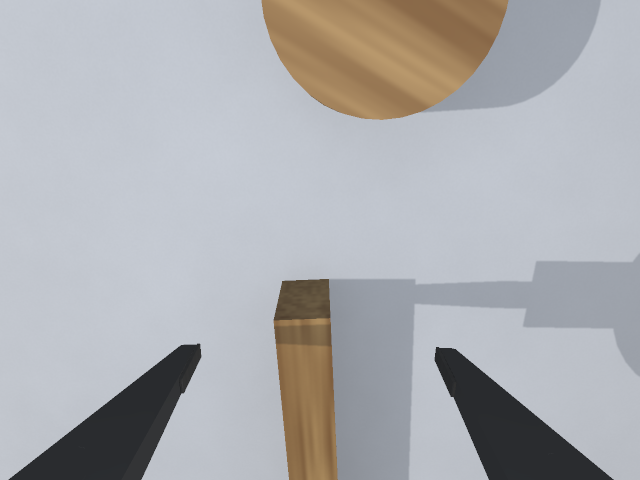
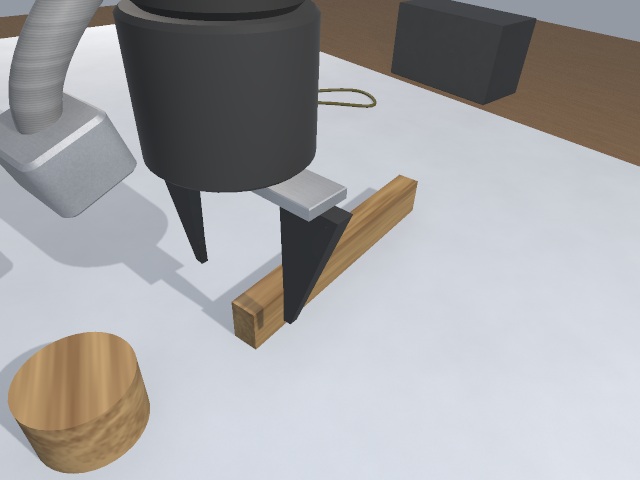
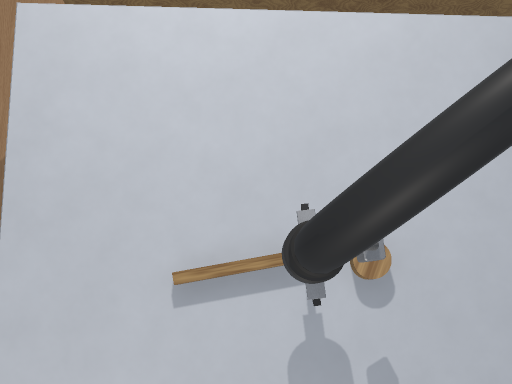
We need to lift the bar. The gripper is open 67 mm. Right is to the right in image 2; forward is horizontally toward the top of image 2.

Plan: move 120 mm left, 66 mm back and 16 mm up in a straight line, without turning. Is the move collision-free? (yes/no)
yes
